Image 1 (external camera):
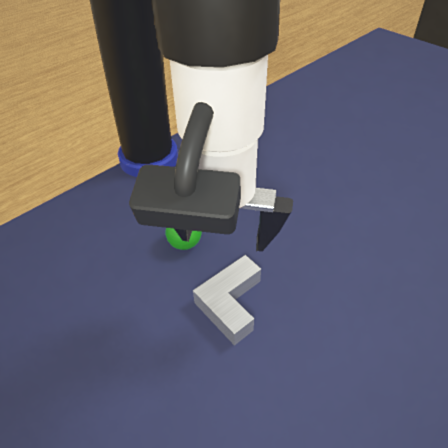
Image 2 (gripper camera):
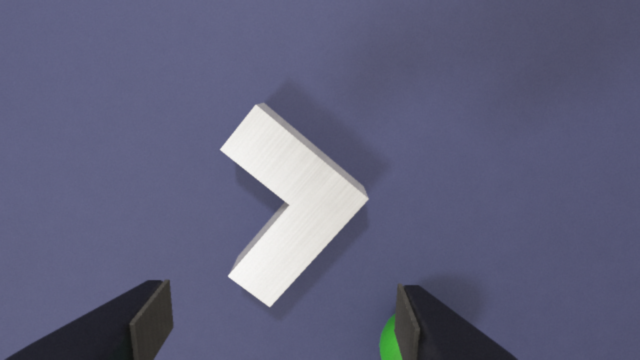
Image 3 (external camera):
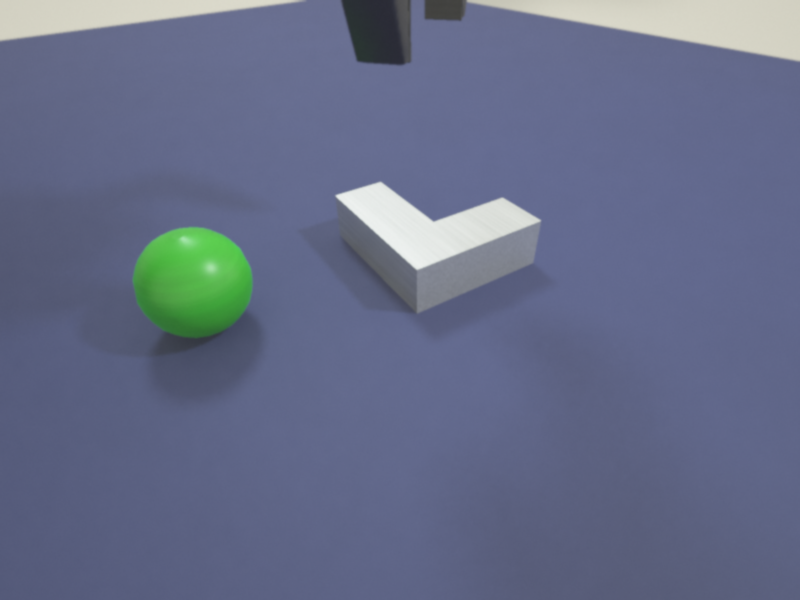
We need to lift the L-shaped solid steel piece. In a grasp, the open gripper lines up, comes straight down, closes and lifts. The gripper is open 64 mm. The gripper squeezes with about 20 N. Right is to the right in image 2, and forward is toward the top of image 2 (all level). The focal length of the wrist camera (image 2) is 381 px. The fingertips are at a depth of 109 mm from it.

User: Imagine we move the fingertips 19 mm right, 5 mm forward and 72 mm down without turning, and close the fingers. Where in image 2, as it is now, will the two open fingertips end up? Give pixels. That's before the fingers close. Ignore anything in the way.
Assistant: [270, 208] and [407, 210]

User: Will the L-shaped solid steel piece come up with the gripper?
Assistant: No

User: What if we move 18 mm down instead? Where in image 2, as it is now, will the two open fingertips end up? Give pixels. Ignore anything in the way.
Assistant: [193, 273] and [385, 276]

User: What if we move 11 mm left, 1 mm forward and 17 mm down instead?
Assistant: [157, 270] and [351, 274]

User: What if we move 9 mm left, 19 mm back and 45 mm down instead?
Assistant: [197, 283] and [352, 286]

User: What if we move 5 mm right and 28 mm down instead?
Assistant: [215, 260] and [394, 263]

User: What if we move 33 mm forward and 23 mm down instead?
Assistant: [190, 171] and [387, 175]

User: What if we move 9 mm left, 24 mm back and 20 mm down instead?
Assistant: [176, 333] and [357, 336]

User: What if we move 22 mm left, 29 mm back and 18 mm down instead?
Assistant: [137, 350] and [320, 353]
